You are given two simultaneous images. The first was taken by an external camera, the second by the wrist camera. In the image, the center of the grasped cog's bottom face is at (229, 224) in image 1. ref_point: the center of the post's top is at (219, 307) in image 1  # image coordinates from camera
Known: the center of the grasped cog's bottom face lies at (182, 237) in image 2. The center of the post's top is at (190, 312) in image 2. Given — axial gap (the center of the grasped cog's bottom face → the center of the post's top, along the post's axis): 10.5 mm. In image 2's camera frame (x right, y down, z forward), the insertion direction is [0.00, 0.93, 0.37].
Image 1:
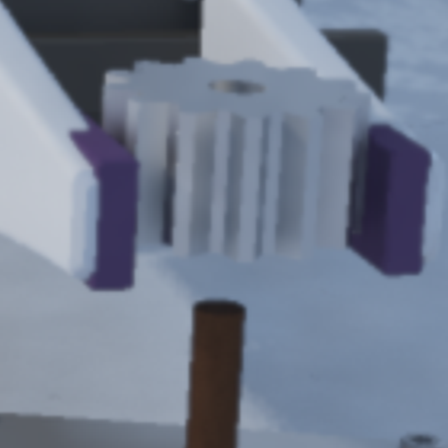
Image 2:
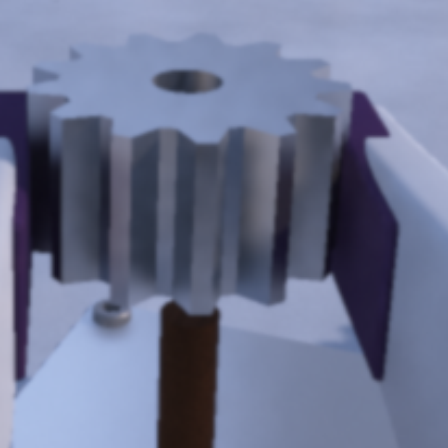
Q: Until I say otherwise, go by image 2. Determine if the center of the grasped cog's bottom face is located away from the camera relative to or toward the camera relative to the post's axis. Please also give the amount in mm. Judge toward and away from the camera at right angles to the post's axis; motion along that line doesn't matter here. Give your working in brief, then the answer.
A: Image 2: leading end at (182, 237), post at (190, 312)
Image 1: leading end at (229, 224), post at (219, 307)
Let g be the gap along the axis, d the offset away from image 2's camera, and s the offset to the right in image 2
s ≈ -1.2 mm
In image 2 it looks 8.1 mm out along the axis: 0.87 g + 0.49 d = 8.1
In image 1 it looks 10.7 mm out along the axis: 0.95 g - 0.3 d - 0.07 s = 10.7
Solving: g = 10.5 mm, d = -2.1 mm
So: toward, 2.1 mm
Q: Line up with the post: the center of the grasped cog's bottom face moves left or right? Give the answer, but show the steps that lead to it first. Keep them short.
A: Leading end at (182, 237), post at (190, 312)
Gap along the axis ≈ 10.5 mm
Pushed straight on, it lands at (179, 321)
Its miss has a component of 10.6 px left
Scale that way ≈ 8.83 px/mm
Offset = 10.6 / 8.83 = 1.2 mm
So: right
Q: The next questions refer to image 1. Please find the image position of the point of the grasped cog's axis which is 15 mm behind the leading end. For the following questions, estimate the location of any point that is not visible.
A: (236, 111)
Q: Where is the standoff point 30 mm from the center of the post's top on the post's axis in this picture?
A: (233, 80)
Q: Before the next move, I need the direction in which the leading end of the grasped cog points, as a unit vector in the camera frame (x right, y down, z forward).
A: [-0.08, 0.96, 0.27]
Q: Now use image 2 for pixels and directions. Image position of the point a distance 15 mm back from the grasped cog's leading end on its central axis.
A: (186, 109)
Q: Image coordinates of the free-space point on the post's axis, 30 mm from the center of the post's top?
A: (199, 62)
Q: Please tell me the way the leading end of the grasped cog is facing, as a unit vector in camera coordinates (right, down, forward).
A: [0.00, 0.93, 0.37]
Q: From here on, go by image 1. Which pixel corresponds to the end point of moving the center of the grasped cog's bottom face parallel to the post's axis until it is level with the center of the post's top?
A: (224, 301)
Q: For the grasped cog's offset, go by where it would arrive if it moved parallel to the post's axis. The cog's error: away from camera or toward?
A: Away from the camera.
